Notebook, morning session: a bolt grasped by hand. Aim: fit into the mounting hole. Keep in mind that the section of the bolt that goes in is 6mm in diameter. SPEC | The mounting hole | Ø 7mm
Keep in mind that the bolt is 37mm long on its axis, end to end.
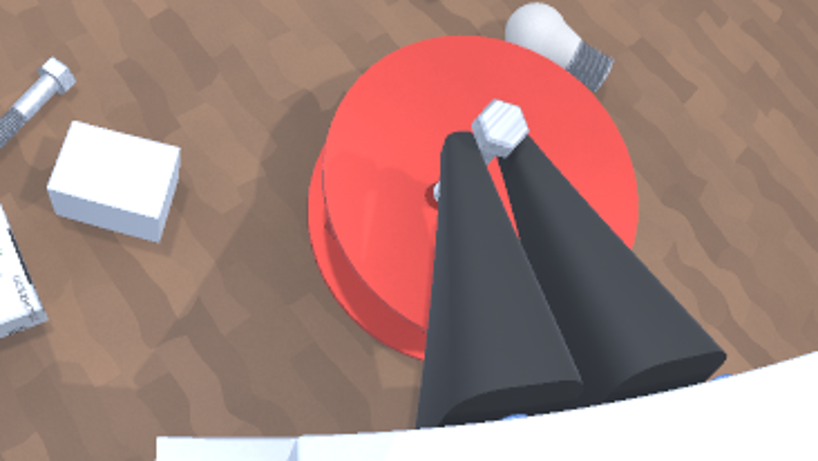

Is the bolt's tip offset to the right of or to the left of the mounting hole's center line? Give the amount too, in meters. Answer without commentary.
0.000 m
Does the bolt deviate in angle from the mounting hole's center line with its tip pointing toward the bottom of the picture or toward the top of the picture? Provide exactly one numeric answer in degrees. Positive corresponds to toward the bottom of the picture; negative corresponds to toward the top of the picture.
-2
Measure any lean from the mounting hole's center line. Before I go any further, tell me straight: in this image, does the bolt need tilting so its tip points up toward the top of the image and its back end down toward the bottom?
No
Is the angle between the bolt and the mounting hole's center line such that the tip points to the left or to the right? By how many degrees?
0 degrees
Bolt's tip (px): (445,193)
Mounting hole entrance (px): (439,196)
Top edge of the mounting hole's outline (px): (437,182)
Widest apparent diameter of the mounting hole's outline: 29 px
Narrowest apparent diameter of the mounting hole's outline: 26 px
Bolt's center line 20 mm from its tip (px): (475,158)
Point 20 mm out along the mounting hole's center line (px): (467,159)
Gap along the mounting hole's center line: 0.004 m
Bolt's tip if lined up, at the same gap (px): (444,189)
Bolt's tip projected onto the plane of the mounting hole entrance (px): (440,200)
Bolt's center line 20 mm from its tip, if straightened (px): (474,155)
